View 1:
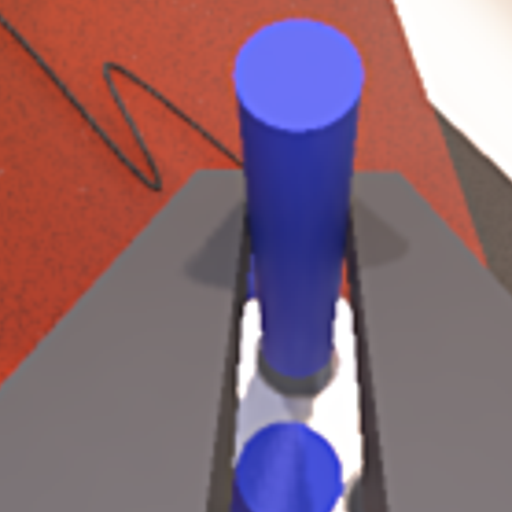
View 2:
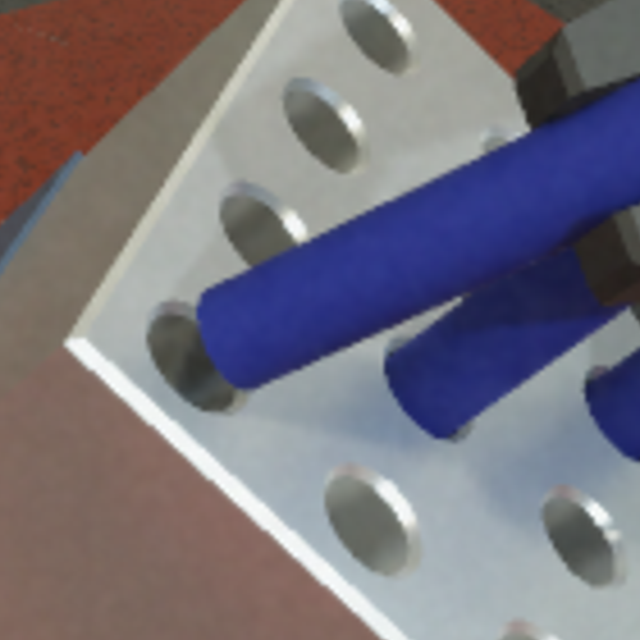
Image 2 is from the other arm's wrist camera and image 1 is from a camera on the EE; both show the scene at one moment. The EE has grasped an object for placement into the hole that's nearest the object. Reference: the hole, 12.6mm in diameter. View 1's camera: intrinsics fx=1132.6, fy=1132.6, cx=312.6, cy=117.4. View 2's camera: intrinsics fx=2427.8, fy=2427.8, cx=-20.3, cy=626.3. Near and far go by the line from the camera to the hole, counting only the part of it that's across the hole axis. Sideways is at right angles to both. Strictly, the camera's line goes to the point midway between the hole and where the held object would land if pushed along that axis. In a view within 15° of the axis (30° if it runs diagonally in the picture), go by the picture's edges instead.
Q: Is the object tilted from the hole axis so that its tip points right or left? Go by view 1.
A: Right
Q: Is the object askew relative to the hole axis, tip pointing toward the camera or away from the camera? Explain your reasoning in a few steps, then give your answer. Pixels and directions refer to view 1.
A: Tip at (297, 339)
50 mm back along its center line: (298, 211)
If it were straight, that would be at (370, 150)
The difference has a component of 75.6 px toward the camera
At about 6.58 px/mm, that's 75.6 / 6.58 = 11.5 mm
Its back end leans asin(11.5 / 50) = 13° that way, so its tip points away from the camera
Answer: Away
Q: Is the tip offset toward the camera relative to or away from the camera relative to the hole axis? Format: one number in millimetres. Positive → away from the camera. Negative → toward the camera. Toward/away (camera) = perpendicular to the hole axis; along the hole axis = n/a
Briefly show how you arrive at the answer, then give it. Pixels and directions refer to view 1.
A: View 1: tip at (297, 339), hole at (297, 357)
View 2: tip at (230, 339), hole at (198, 357)
Let g be the gap along the axis, d the offset away from view 1's camera, and s the offset to the right in view 1
s ≈ -0.9 mm
In view 1 it looks 2.5 mm out along the axis: 0.48 g + 0.88 d = 2.5
In view 2 it looks 3.8 mm out along the axis: 0.82 g - 0.46 d + 0.35 s = 3.8
Solving: g = 5.1 mm, d = 0.1 mm
Answer: 0.1
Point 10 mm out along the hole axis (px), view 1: (308, 327)
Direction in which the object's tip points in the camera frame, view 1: [-0.01, 0.47, 0.88]
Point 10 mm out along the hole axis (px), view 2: (258, 307)
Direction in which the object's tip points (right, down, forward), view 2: [-0.76, 0.31, 0.57]
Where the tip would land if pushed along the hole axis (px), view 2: (199, 364)
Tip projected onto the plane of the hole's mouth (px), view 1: (292, 354)
